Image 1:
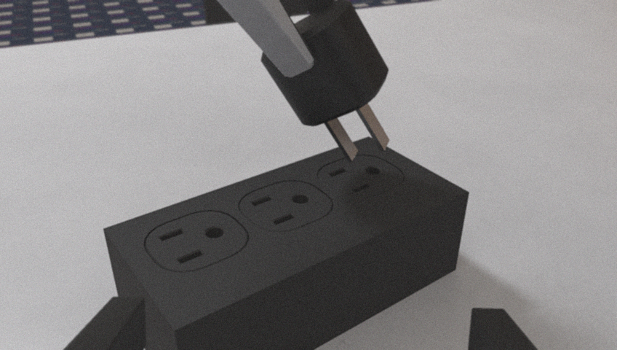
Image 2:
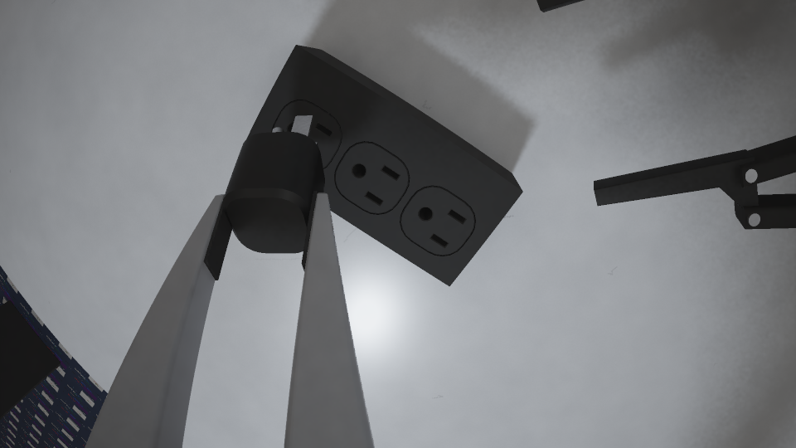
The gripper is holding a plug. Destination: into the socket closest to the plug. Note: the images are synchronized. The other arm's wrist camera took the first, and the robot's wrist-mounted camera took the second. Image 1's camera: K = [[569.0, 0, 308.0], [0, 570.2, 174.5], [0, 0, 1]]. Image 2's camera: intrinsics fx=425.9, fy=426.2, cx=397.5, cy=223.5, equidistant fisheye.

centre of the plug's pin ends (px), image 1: [373, 143]

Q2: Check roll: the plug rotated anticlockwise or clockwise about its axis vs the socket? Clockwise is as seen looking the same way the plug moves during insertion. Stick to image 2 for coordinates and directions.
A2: anticlockwise

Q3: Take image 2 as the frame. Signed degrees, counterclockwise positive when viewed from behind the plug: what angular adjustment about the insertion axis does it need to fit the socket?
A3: -30
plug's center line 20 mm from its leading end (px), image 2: [283, 167]

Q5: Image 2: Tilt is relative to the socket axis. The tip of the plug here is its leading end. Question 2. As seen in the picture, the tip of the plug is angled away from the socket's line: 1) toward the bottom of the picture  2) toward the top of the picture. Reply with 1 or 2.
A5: 2
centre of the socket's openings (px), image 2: [305, 136]
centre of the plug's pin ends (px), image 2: [293, 130]
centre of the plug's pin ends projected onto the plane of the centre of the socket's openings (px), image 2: [305, 126]
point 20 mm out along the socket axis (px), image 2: [287, 144]

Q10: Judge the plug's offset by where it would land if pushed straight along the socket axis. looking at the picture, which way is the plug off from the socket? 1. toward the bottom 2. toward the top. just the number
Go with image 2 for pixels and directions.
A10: 2

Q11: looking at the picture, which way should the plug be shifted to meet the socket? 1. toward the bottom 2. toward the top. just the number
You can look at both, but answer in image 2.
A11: 1
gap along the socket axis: 13.3 mm
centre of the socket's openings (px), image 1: [360, 175]

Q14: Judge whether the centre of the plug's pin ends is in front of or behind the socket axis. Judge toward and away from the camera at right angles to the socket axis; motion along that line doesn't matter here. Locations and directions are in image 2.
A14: in front

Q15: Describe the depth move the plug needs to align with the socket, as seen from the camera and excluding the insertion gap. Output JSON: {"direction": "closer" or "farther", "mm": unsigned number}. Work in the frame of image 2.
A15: {"direction": "farther", "mm": 1.5}
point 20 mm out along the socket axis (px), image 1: [363, 123]
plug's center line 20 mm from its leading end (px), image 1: [344, 94]
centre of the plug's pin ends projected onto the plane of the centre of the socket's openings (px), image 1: [371, 177]

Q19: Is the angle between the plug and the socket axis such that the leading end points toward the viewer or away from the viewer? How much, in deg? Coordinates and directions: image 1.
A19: 2° toward

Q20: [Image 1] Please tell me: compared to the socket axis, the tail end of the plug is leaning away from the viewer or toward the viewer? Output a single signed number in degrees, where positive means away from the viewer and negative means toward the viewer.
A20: 2
